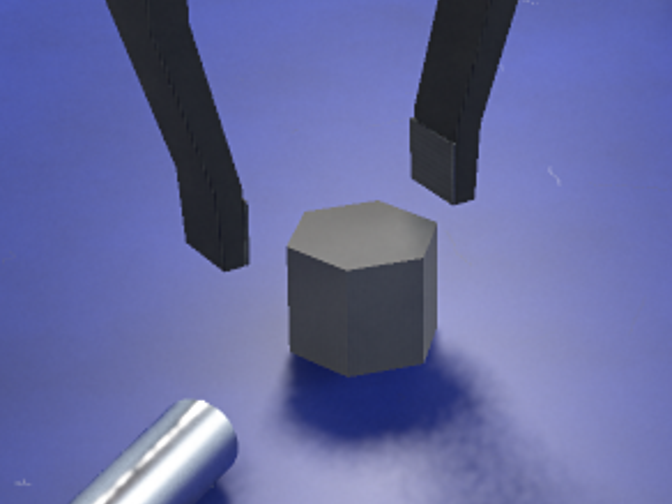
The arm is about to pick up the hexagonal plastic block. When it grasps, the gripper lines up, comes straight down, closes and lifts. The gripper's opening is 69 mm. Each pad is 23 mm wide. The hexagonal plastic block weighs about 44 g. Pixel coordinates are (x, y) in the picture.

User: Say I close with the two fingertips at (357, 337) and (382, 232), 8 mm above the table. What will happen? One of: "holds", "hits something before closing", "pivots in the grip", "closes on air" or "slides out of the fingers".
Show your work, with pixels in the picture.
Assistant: Way in: a finger hits the hexagonal plastic block at (317, 257).
Answer: hits something before closing
